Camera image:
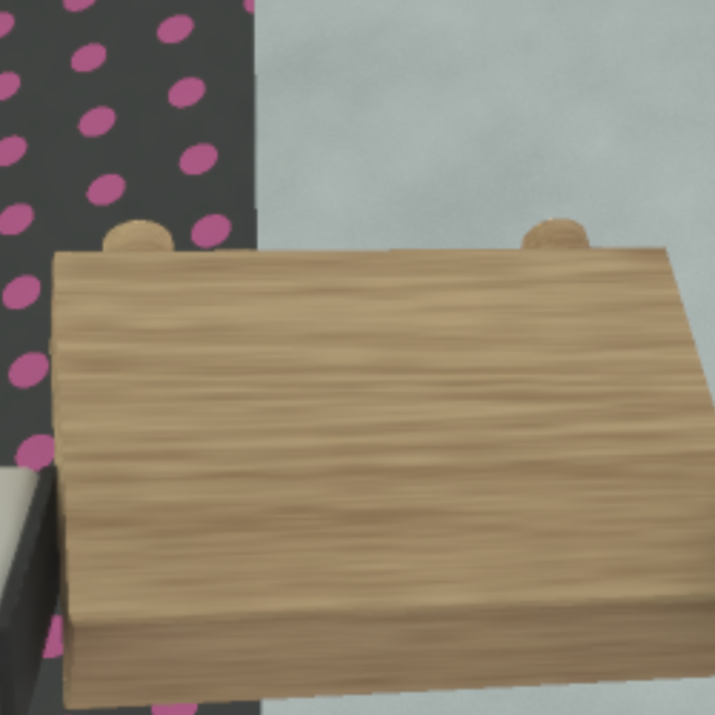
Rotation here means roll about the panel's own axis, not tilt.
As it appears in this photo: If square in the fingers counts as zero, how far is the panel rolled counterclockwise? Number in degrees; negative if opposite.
-8
